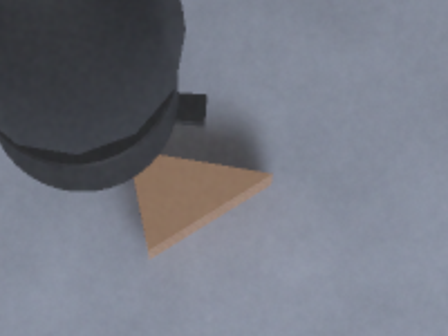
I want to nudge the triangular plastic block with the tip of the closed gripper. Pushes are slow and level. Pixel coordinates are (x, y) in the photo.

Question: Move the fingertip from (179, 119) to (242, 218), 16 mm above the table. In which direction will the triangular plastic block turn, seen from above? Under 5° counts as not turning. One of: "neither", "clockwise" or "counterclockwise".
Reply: clockwise
